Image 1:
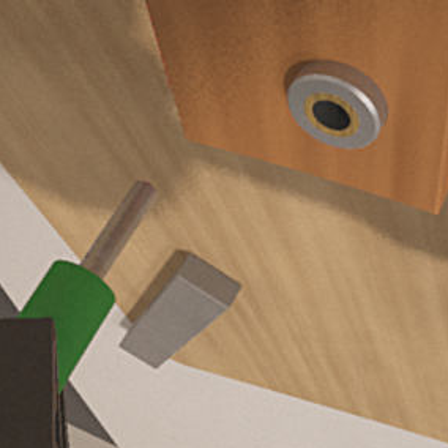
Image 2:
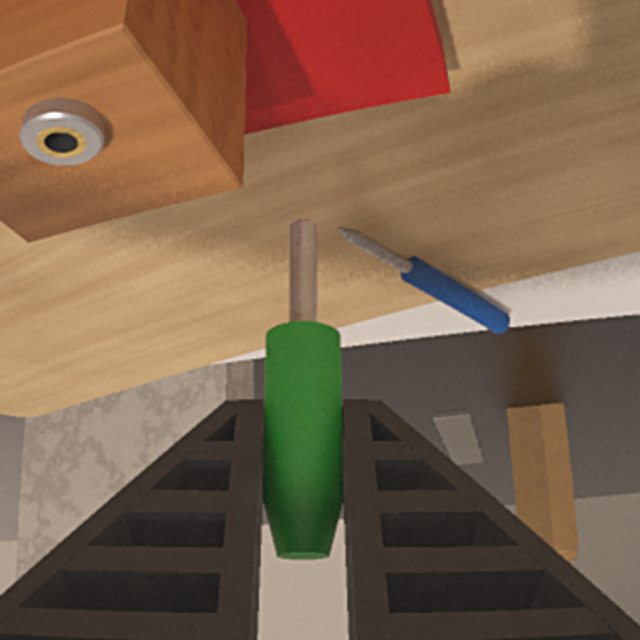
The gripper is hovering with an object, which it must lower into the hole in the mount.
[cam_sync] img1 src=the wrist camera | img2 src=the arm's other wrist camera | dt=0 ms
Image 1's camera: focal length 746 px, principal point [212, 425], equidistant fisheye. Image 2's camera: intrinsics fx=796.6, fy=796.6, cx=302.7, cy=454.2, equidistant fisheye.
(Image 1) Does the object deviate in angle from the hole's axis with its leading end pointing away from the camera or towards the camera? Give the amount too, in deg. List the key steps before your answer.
Leading end at [148, 187]
20 mm back along its center line: [76, 294]
If it were straight, that would be at [76, 296]
The difference has a component of 1.1 px towards the camera
At about 2.41 px/mm, that's 1.1 / 2.41 = 0.5 mm
Its rear end leans asin(0.5 / 20) = 1° that way, so its leading end points away from the camera
Final answer: away, 1 degree

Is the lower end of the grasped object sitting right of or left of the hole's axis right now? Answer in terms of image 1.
left

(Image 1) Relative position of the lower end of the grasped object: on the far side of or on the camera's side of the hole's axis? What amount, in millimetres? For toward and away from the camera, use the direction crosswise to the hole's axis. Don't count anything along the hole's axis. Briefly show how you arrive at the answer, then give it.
Image 1: leading end at [148, 187], hole at [331, 115]
Image 2: leading end at [303, 223], hole at [61, 142]
Let g be the gap along the axis, d the offset away from image 1's camera, and s the offset to the right in image 1
s ≈ -14.2 mm
In image 1 it looks 21.9 mm out along the axis: 0.76 g + 0.65 d + 0.07 s = 21.9
In image 2 it looks 35.7 mm across the axis (right is positive): 0.99 d - 0.17 s = 35.7
Solving: g = 1.4 mm, d = 33.6 mm
Final answer: far side, 33.6 mm

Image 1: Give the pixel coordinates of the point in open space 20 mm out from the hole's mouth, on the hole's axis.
[251, 253]

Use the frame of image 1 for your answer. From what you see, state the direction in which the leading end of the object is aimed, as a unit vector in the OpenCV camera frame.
[0.45, -0.85, 0.28]

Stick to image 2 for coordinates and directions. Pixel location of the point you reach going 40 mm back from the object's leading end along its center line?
[303, 496]

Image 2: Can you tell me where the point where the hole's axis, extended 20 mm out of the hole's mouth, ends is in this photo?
[41, 279]

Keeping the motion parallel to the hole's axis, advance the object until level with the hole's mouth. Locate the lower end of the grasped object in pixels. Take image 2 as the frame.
[302, 215]

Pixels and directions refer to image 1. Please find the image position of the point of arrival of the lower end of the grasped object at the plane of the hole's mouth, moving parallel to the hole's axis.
[153, 179]
